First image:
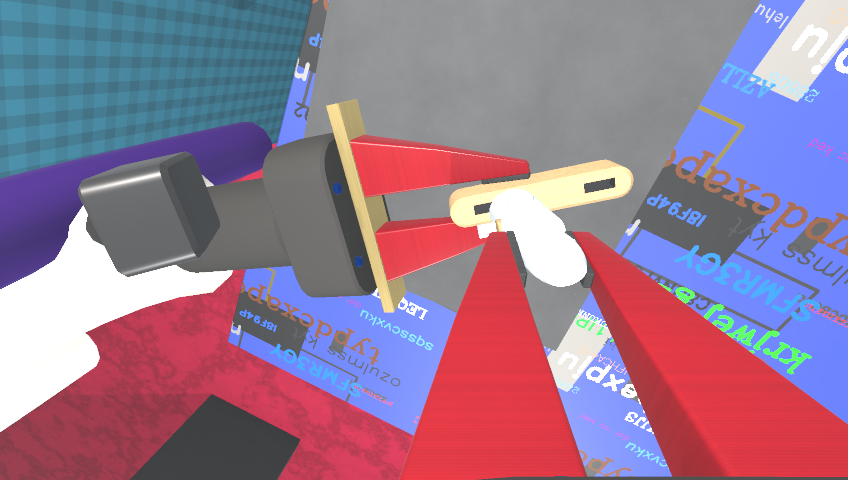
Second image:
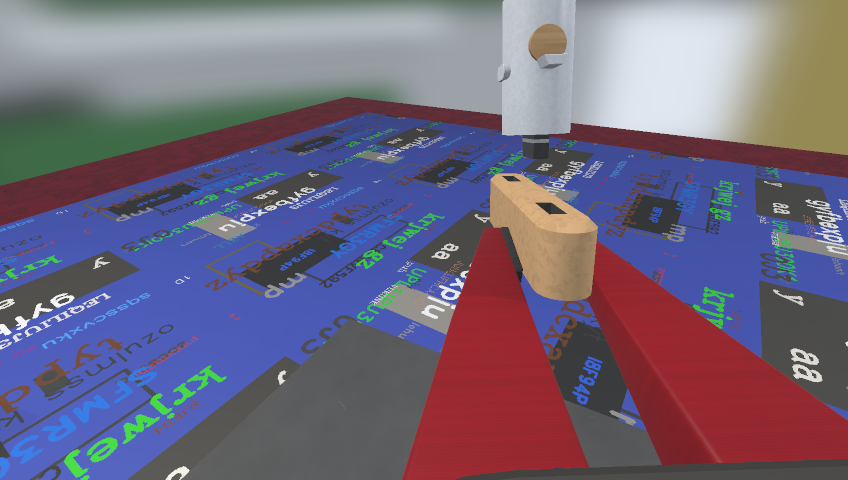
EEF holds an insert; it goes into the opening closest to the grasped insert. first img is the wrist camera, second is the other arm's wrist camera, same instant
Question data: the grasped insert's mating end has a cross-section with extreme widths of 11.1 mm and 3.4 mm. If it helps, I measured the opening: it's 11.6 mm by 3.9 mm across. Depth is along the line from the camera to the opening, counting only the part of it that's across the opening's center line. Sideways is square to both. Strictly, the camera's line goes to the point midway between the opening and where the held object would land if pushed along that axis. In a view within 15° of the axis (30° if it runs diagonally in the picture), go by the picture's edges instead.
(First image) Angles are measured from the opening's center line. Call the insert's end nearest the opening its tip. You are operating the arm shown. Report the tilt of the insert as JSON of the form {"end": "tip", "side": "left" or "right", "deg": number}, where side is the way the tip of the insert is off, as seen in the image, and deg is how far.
{"end": "tip", "side": "left", "deg": 2}

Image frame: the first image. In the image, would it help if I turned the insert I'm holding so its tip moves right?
Yes

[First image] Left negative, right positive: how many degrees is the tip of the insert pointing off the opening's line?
-2°

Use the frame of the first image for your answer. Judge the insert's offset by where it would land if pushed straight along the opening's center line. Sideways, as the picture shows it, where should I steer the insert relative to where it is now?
Further left

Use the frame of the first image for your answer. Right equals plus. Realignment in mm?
-7.0 mm

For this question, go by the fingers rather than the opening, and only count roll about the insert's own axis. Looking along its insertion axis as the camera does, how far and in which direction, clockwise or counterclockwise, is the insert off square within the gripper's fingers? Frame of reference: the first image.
It's 11° counterclockwise off square in the fingers.

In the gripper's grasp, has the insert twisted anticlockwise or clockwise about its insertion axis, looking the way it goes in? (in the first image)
Anticlockwise
